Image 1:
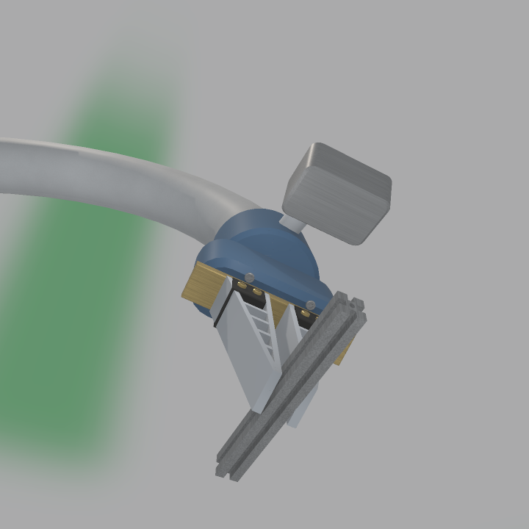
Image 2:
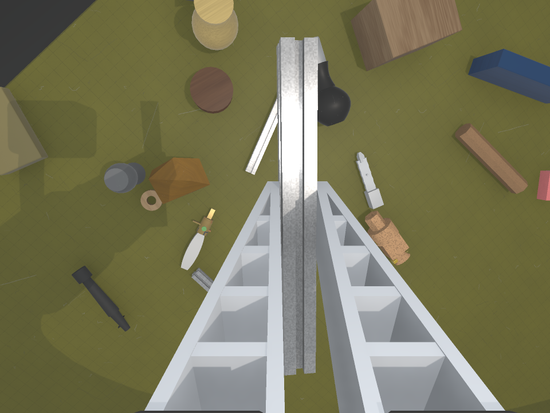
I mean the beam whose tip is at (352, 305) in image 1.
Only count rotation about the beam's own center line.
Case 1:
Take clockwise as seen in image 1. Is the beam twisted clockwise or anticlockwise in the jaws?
Anticlockwise
